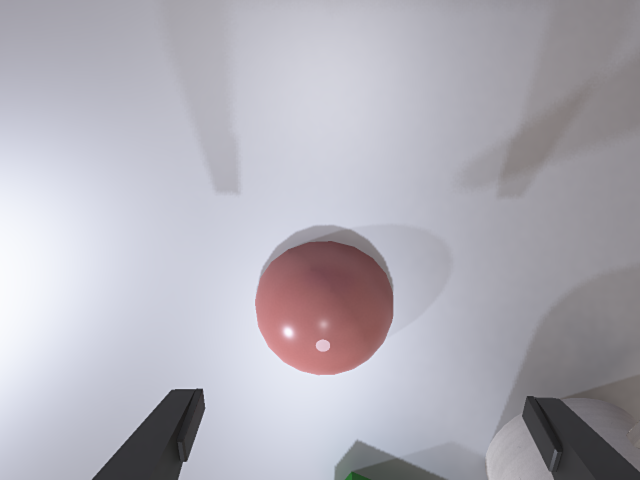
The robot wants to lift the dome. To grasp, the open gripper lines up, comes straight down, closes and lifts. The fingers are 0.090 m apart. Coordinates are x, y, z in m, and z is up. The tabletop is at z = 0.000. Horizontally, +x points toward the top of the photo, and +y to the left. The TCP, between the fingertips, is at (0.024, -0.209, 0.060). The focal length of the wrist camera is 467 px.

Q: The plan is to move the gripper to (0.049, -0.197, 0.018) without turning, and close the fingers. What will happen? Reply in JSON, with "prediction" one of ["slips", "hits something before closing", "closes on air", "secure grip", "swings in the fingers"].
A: {"prediction": "closes on air"}
